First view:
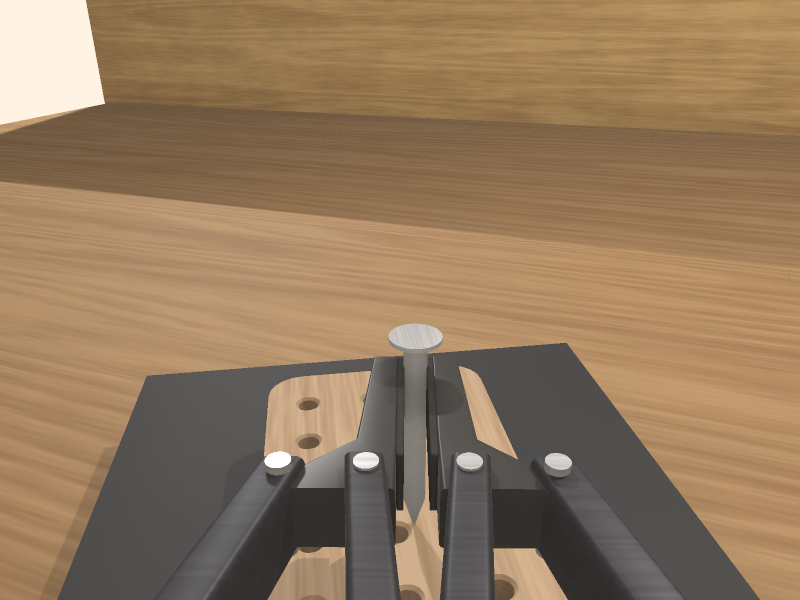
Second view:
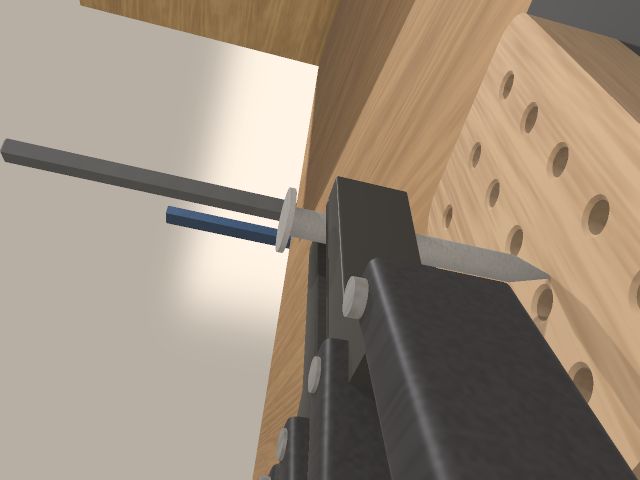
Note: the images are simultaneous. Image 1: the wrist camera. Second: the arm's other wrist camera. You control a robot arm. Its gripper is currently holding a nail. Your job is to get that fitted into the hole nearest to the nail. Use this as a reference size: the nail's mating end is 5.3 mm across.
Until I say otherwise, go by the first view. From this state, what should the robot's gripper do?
Shift the nail 4.6 mm left and 3.0 mm towards the camera. Then guide it straight in.

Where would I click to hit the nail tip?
(414, 522)

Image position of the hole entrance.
(395, 531)

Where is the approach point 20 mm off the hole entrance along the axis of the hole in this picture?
(393, 464)

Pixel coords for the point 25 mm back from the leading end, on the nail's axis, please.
(414, 439)

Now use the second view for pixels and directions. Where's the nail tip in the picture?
(548, 276)

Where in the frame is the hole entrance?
(541, 303)

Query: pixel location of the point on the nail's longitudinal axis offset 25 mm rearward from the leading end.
(427, 250)

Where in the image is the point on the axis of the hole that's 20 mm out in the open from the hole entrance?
(444, 283)

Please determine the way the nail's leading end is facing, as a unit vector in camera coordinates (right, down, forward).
[0.96, 0.20, 0.18]

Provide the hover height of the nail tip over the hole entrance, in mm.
0.2

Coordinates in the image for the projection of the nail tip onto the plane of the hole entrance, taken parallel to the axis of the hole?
(549, 276)

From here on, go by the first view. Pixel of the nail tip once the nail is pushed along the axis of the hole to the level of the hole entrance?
(414, 523)
